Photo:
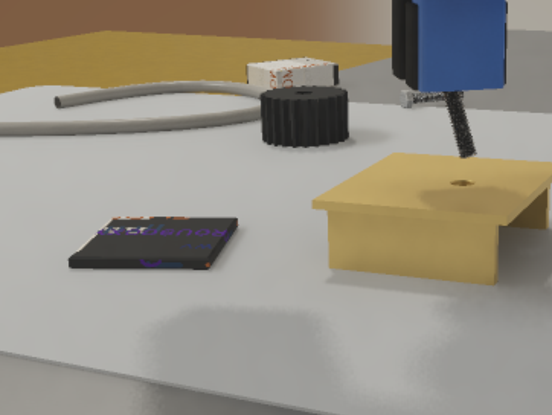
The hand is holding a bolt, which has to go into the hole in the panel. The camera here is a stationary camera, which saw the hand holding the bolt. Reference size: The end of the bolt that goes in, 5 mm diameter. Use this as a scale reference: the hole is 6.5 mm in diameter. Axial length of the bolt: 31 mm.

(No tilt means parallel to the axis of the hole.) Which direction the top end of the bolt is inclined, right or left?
It is inclined to the left.
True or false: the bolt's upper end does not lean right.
true
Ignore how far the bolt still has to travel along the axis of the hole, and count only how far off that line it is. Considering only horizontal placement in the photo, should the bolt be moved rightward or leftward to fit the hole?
It should be moved leftward.
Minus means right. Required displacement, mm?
1.5 mm
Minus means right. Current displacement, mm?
-1.5 mm
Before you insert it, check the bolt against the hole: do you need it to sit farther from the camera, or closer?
Farther
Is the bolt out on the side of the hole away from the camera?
No
